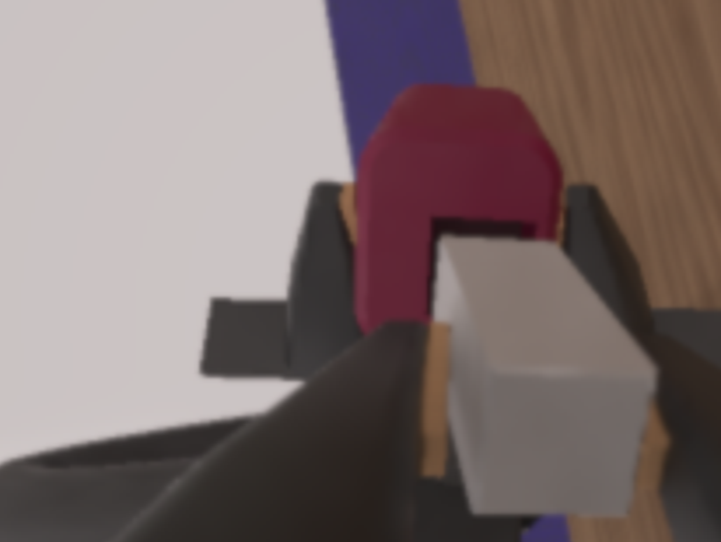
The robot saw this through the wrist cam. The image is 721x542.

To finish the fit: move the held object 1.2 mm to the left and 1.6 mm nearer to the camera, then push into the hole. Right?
Not yet. That move goes the wrong way. Swing the held object's tail end 7 degrees to the left, pivoting on its tip. Shift the held object 1.2 mm to the left and 1.6 mm further from the camera. Then guide it straight in.
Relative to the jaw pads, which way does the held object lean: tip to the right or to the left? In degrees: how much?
7 degrees left
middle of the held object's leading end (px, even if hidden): [491, 292]
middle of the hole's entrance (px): [480, 269]
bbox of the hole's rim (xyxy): [425, 215, 537, 321]
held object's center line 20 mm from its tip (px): [520, 353]
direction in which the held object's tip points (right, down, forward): [-0.12, -0.36, 0.92]
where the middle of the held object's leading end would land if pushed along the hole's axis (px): [487, 258]
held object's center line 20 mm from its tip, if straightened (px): [497, 351]
